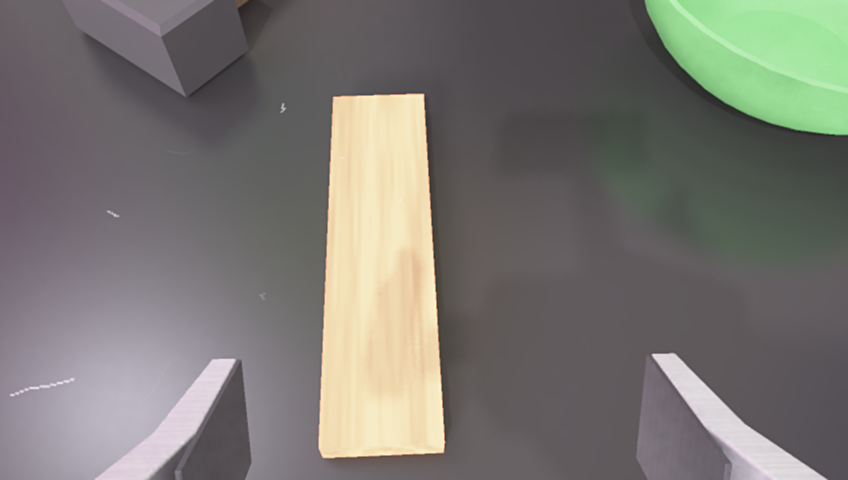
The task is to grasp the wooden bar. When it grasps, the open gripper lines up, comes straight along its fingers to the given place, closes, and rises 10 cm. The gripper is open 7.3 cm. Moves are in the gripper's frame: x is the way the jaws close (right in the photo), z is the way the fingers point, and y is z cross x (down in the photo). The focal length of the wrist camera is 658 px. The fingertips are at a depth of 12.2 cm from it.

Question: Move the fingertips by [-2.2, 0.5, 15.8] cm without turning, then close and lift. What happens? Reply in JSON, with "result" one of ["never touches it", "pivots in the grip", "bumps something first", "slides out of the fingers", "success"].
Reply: {"result": "success"}

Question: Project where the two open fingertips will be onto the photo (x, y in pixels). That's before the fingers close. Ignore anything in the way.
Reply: [287, 216] and [463, 214]

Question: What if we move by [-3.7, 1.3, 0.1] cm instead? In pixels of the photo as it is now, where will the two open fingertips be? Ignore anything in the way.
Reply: [59, 470] and [440, 465]

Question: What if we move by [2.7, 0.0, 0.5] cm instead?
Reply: [394, 396] and [773, 392]

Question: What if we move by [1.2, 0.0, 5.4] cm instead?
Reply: [341, 298] and [617, 295]
